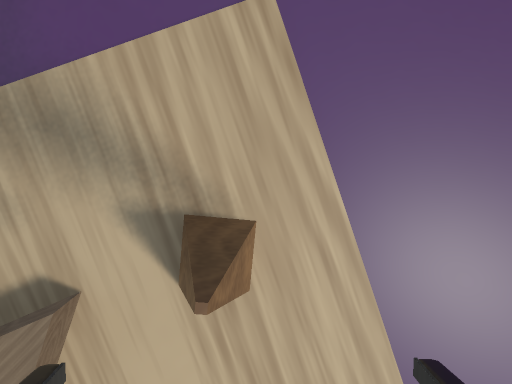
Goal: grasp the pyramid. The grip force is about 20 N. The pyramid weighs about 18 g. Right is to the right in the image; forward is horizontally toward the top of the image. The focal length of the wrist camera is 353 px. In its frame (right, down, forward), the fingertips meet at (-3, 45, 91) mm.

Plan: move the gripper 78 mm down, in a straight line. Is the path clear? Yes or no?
Yes
